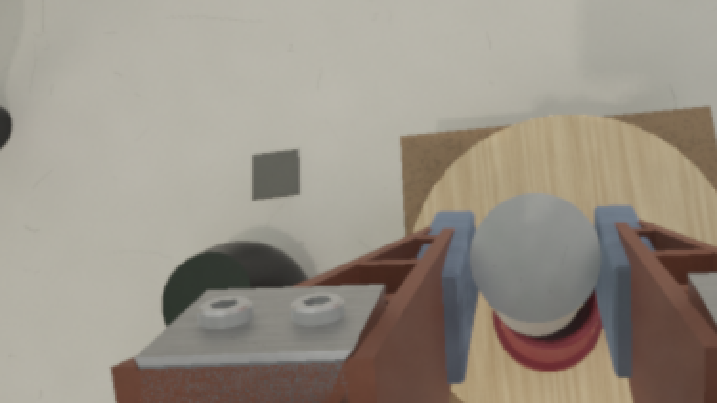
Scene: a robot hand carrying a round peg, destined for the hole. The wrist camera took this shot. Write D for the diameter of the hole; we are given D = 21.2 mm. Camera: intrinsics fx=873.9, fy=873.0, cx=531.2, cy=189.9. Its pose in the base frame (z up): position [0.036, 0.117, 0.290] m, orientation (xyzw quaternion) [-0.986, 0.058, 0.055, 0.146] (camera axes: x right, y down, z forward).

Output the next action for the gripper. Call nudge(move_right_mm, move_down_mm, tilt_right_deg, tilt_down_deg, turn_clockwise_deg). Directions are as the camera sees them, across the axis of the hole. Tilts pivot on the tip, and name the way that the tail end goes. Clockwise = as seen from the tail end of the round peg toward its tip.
nudge(3.0, 0.2, 0, -6, 0)
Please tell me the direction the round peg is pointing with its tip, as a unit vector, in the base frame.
[-0.11, 0.10, -0.99]
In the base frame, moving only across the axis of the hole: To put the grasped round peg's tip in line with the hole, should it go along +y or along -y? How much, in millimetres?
-y, 0.5 mm
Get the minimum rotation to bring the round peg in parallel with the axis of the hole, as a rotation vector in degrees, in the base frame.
[-6, 0, 1]
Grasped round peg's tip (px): (536, 289)
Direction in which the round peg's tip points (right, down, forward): [0.01, 0.20, 0.98]
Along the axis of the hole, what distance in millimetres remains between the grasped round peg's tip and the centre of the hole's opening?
Unclear when looking along the axis: probably 0 to 12 mm. A look from the side would settle it.
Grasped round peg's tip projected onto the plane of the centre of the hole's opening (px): (536, 293)
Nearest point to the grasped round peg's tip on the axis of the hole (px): (549, 290)
